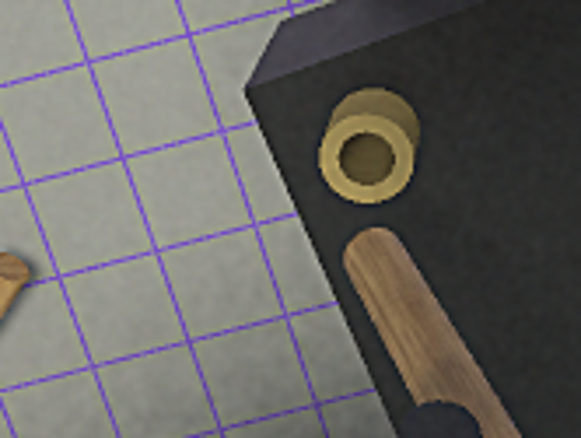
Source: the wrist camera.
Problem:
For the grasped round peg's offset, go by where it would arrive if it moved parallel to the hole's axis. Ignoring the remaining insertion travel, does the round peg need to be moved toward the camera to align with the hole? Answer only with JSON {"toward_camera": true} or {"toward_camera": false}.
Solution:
{"toward_camera": true}

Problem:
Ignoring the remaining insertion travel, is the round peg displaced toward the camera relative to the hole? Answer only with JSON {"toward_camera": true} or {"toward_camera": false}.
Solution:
{"toward_camera": false}

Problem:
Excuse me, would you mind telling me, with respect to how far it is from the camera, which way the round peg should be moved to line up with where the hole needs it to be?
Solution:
Nearer the camera

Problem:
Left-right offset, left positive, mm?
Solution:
-3.2 mm

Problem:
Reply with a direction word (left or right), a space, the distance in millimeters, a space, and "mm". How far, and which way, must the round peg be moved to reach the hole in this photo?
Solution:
left 3.2 mm

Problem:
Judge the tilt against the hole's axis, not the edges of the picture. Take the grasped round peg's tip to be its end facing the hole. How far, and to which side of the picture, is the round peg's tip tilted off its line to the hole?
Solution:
19° to the left

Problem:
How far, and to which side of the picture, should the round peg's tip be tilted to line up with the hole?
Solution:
19° to the right

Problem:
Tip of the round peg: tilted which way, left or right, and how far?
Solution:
19° to the left
